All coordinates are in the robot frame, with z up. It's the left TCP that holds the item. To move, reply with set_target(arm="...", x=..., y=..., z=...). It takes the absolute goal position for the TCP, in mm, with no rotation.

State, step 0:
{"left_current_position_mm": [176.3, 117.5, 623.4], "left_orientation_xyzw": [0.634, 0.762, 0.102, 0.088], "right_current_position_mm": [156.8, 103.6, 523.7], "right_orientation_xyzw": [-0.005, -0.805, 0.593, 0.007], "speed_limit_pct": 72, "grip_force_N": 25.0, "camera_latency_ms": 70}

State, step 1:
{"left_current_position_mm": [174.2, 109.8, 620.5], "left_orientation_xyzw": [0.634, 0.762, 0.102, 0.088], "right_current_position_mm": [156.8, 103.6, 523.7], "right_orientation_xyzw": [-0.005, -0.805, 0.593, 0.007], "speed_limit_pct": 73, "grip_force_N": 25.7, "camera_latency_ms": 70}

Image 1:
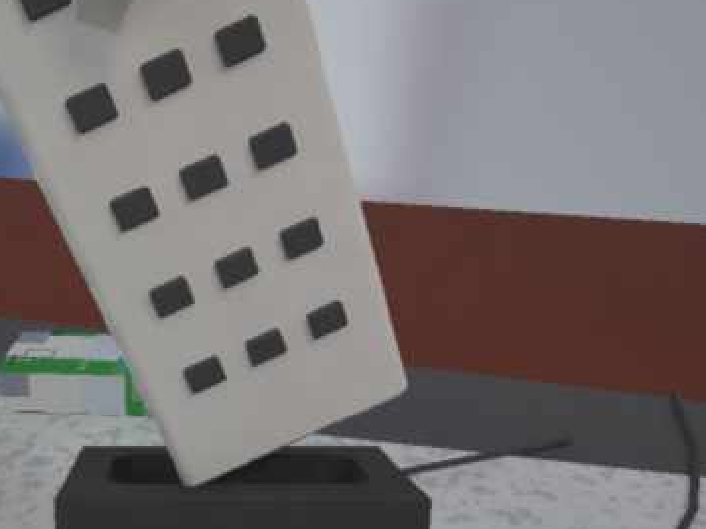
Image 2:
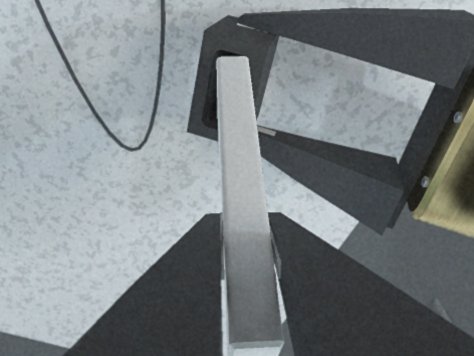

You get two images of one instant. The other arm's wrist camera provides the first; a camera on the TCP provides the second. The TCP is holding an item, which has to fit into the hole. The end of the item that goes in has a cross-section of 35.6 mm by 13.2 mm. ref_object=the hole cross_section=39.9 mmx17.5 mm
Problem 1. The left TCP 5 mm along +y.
set_target(arm="left", x=174.2, y=114.8, z=620.5)
